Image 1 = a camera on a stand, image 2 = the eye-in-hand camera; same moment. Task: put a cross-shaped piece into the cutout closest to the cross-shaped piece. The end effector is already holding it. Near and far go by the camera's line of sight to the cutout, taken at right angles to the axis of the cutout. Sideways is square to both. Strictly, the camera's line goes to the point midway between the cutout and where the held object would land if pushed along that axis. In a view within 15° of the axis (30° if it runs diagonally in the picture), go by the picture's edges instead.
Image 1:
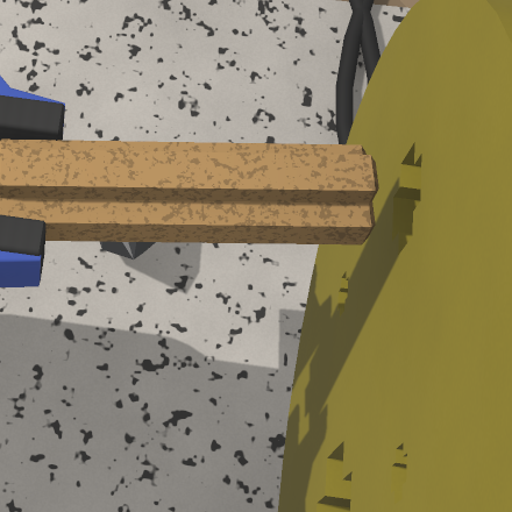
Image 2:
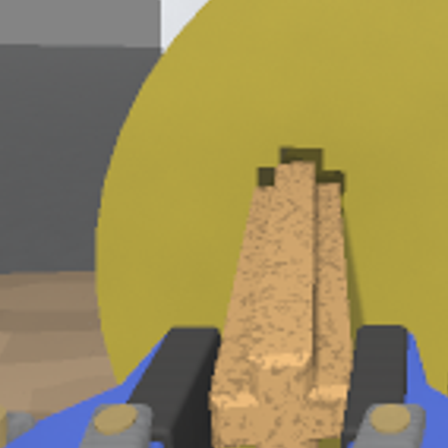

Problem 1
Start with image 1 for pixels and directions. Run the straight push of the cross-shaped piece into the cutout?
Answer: No. Swing the cross-shaped piece's back end 7° up in the image and 4° away from the camera, pivoting on its leading end. Roll it 3° clockwise, as seen from its back end. Shift the cross-shaped piece 1.0 mm away from the camera. Then push it straight in.
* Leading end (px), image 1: (367, 194)
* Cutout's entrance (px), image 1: (406, 198)
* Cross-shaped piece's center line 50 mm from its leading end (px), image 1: (121, 191)
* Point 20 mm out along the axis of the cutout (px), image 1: (308, 185)
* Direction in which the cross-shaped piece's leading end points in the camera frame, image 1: [1.00, 0.01, 0.04]
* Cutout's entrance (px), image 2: (300, 189)
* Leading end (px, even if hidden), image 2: (297, 200)
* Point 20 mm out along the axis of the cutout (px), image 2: (285, 224)
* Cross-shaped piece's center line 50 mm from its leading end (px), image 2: (290, 318)
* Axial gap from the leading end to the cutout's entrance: 8.2 mm
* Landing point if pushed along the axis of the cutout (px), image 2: (303, 186)
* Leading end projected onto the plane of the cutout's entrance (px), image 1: (407, 200)
